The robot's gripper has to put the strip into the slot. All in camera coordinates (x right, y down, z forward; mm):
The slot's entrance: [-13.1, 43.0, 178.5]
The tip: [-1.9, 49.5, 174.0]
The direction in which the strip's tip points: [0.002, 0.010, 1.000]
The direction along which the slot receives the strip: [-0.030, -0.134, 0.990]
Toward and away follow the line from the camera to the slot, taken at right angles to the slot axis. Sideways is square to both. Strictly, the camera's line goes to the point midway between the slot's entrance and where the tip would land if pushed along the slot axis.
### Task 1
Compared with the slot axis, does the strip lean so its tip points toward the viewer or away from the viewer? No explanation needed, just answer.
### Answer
Away
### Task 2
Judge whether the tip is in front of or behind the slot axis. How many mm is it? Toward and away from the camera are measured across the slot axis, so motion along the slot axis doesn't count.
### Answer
Behind, 5.5 mm
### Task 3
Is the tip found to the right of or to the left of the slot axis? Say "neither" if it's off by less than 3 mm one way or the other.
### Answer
Right
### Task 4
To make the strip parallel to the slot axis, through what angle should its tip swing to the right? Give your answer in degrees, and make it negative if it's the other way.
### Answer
-2.1
